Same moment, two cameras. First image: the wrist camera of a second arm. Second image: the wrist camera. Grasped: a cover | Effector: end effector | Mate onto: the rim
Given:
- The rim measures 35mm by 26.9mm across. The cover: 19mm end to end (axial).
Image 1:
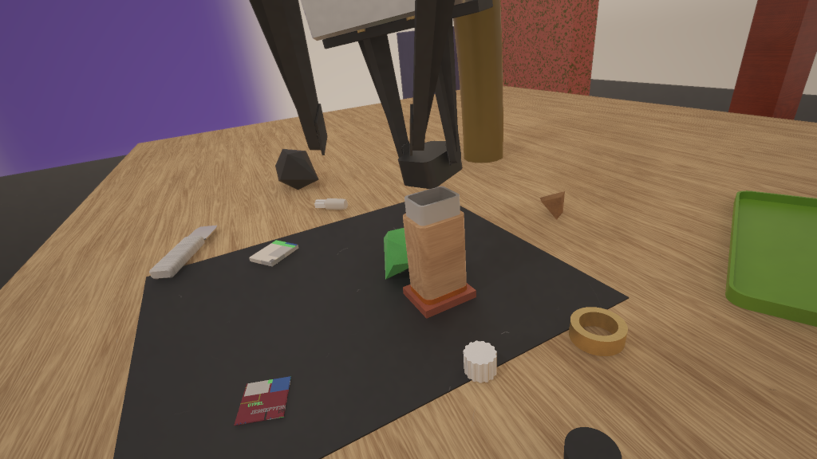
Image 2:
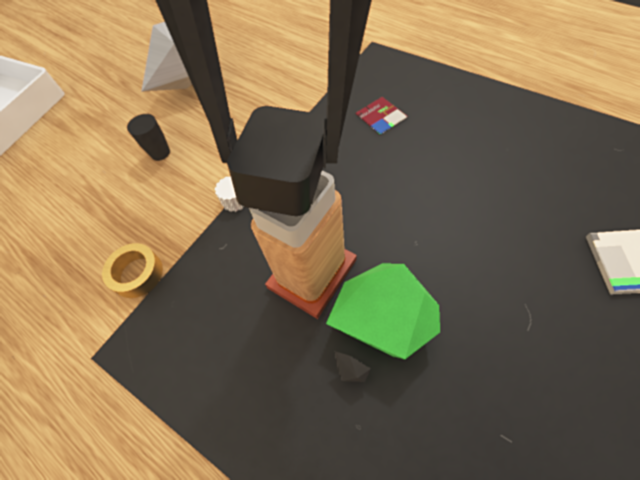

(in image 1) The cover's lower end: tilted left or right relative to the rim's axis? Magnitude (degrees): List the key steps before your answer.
Lower end at (433, 176)
10 mm back along its center line: (430, 163)
If it were straight, that would be at (432, 162)
The difference has a component of 1.8 px left
At about 1.4 px/mm, that's 1.8 / 1.4 = 1.3 mm
Its top leans asin(1.3 / 10) = 7° that way, so its lower end points right
Answer: Right, 7°
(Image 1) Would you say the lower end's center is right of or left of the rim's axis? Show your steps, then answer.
Lower end at (433, 176), rim at (431, 196)
Gap along the axis ≈ 14.7 mm
Pushed straight on, it lands at (434, 194)
Its miss has a component of 3.3 px right
Scale that way ≈ 1.35 px/mm
Offset = 3.3 / 1.35 = 2.4 mm
Answer: Right
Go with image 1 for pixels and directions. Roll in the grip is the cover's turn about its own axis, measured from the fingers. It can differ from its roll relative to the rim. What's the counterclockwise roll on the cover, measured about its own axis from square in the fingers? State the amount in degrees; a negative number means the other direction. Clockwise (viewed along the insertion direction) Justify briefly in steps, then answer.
Across its lower end, its midline runs from (417, 174) to (450, 177)
Square in the fingers, that would run from (415, 176) to (452, 175)
So it's rolled about 13° clockwise
Answer: -13
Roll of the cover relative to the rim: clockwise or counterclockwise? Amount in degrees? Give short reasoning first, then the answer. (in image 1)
Across its lower end, its midline runs from (417, 174) to (450, 177)
Matched to the rim, that would run from (423, 171) to (444, 181)
So it's rolled about 21° counterclockwise
Answer: Counterclockwise, 21°
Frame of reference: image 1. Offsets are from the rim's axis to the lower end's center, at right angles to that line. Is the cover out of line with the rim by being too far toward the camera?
No
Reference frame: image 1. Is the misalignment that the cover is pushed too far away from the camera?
Yes
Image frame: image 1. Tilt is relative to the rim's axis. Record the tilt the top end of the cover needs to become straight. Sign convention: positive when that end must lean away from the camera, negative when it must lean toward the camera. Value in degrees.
2°
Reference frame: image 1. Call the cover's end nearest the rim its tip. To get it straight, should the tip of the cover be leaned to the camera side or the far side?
Lean it 2° to the camera side.
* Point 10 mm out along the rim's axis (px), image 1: (430, 183)
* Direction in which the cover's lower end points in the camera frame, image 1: [0.23, 0.85, 0.47]
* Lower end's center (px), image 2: (282, 176)
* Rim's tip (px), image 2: (291, 192)
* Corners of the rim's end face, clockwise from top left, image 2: (289, 156), (337, 177), (293, 234), (245, 208)
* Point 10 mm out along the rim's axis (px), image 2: (288, 179)
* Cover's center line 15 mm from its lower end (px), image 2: (280, 149)
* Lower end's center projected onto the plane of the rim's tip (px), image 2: (288, 197)
